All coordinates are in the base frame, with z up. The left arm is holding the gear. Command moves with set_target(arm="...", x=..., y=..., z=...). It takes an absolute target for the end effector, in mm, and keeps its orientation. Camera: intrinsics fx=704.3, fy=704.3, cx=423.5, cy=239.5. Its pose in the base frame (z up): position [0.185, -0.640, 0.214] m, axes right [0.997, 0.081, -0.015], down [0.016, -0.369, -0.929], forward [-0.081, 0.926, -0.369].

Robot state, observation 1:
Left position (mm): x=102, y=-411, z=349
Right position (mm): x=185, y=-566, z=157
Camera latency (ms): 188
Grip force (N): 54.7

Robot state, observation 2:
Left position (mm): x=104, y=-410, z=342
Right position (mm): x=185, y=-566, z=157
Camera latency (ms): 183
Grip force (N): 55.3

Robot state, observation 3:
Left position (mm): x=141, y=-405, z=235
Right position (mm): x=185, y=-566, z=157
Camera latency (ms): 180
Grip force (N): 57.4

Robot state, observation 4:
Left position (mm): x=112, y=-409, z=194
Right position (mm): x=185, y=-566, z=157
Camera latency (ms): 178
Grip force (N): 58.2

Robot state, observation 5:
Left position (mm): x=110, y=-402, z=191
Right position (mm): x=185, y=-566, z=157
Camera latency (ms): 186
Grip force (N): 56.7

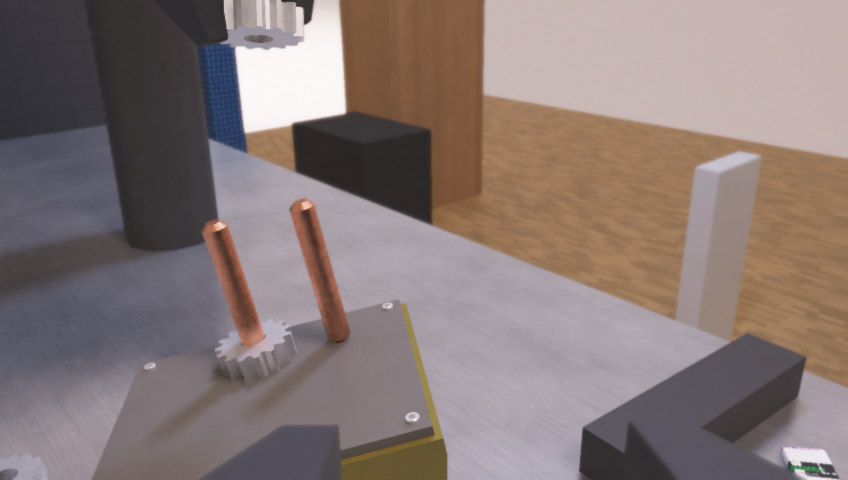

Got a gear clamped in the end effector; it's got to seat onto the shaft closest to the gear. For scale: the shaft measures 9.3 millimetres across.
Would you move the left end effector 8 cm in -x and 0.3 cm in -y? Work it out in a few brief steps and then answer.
Now at x=110, y=-402, z=191
Move by x=-80, y=-3, z=0
x: 110 - 80 = 30
y: -402 - 3 = -405
z: 191 + 0 = 191
Answer: set_target(arm="left", x=30, y=-405, z=191)
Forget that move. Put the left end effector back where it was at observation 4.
set_target(arm="left", x=112, y=-409, z=194)
